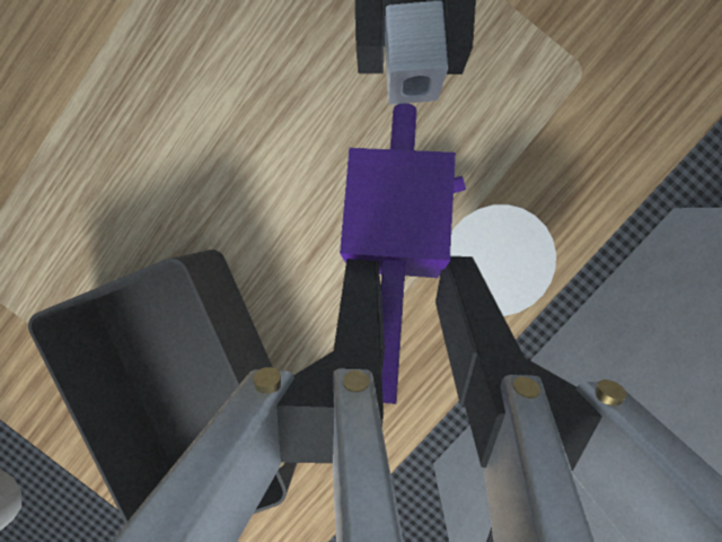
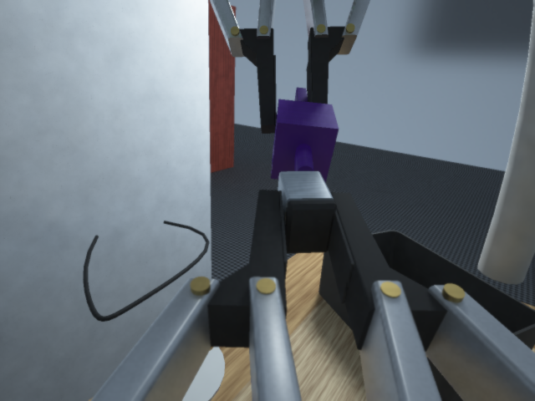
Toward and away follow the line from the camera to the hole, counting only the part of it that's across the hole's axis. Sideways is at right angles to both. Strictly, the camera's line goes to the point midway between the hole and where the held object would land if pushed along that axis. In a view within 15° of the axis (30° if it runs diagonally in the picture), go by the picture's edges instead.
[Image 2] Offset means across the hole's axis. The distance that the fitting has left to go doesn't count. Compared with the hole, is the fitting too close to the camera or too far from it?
Too close
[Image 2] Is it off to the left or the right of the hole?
right
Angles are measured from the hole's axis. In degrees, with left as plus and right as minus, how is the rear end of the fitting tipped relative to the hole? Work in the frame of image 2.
-10°
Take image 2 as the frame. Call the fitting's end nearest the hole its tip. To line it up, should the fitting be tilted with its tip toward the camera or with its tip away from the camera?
Tilt it 2° with its tip toward the camera.
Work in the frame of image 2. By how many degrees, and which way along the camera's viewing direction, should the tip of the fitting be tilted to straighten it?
2° toward the camera
